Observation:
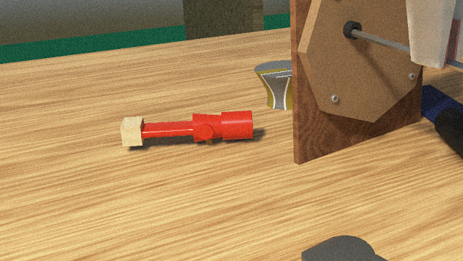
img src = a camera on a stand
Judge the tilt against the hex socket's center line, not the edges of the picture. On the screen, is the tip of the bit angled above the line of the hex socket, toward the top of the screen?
Yes
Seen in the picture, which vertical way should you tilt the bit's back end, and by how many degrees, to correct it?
Up, 2°
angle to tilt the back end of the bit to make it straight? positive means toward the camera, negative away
-7°
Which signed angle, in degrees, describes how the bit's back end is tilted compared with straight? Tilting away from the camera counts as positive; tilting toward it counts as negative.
-7°
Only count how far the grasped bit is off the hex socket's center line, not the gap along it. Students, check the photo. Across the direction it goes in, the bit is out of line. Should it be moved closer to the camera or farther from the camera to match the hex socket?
Farther
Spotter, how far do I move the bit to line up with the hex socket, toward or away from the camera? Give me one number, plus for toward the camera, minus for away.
-1.4 mm
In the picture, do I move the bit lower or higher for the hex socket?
Move it higher in the picture.
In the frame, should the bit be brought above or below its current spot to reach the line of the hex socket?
Above
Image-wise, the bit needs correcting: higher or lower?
Higher
